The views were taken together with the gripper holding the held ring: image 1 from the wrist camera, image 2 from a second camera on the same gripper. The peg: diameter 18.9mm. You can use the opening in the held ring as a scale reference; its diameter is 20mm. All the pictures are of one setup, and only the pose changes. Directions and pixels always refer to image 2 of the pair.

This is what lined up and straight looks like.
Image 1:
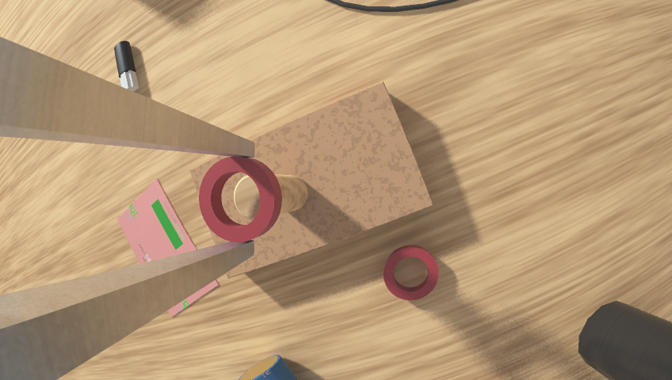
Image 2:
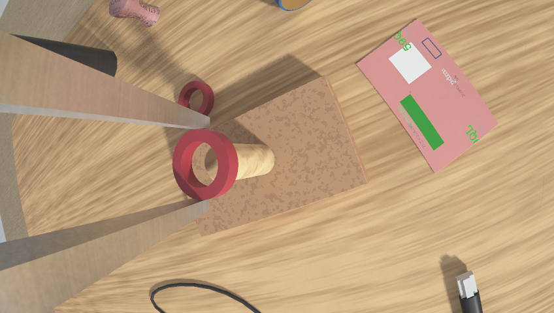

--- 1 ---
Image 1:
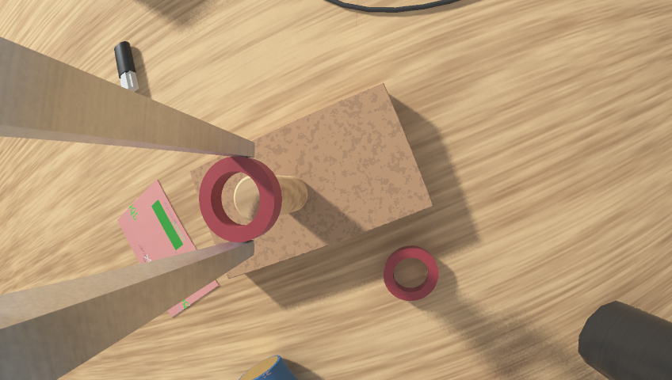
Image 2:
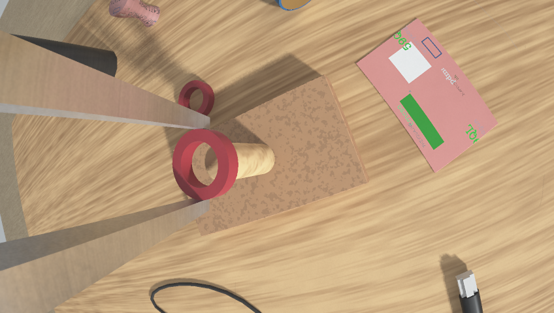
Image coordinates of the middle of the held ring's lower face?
(209, 163)

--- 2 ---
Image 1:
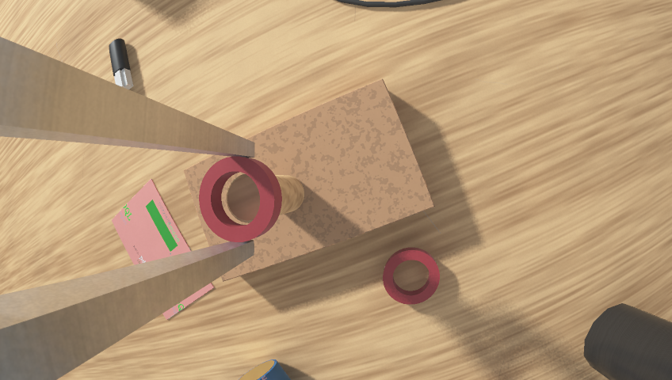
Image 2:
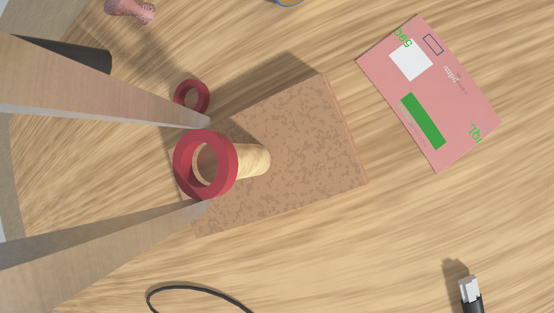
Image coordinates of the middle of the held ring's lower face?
(209, 163)

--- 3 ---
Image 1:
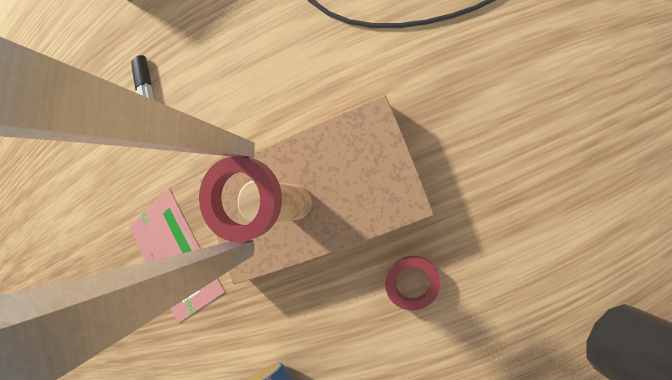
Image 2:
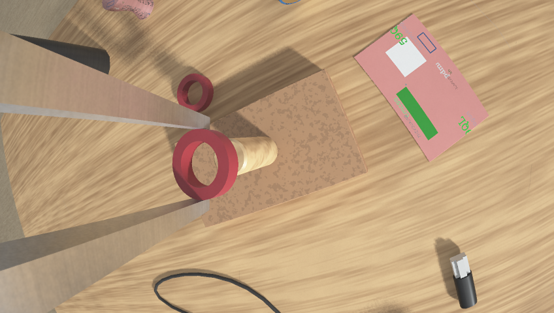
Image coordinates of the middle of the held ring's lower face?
(209, 163)

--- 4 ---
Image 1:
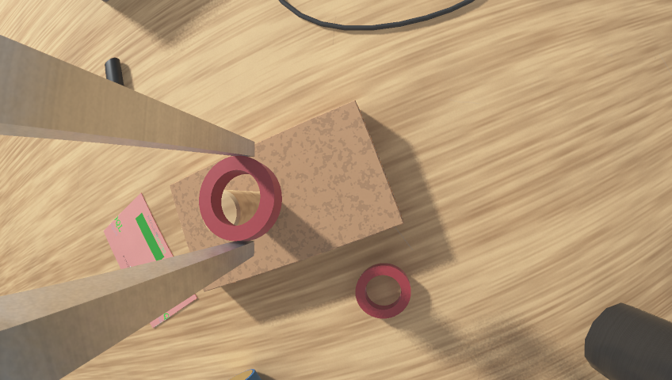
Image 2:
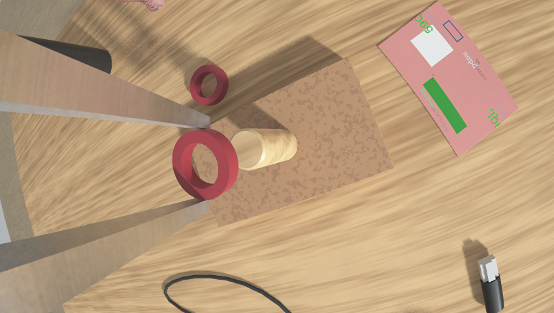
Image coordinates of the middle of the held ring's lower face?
(209, 162)
